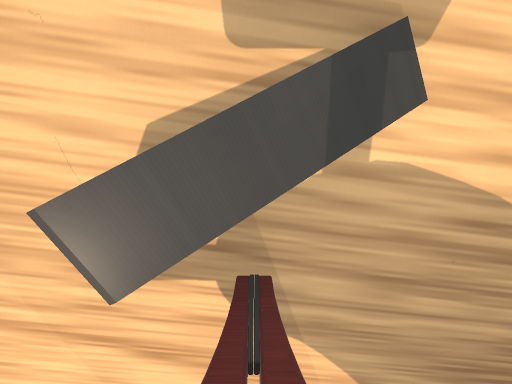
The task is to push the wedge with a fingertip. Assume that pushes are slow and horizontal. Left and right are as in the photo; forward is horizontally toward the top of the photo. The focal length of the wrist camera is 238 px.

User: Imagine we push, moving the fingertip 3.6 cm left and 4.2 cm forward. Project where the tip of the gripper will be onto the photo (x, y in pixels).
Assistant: (148, 181)

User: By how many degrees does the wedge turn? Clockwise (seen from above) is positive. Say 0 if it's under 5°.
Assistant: 26
